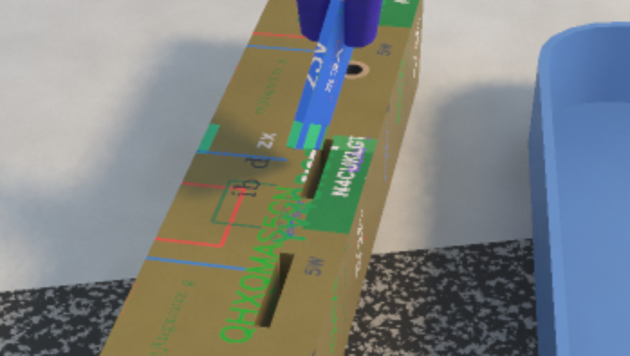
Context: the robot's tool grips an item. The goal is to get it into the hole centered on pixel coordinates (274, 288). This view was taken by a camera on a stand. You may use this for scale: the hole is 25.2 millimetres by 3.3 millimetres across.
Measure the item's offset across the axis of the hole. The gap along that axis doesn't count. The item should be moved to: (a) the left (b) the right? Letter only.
a
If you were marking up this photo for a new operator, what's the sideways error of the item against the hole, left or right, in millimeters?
Right, 7 mm
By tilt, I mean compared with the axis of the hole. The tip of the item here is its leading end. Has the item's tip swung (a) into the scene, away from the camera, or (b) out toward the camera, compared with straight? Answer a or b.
b
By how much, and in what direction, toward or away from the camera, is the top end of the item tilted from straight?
28° away from the camera
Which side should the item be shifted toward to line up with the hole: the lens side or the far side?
the lens side
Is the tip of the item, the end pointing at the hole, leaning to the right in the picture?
No
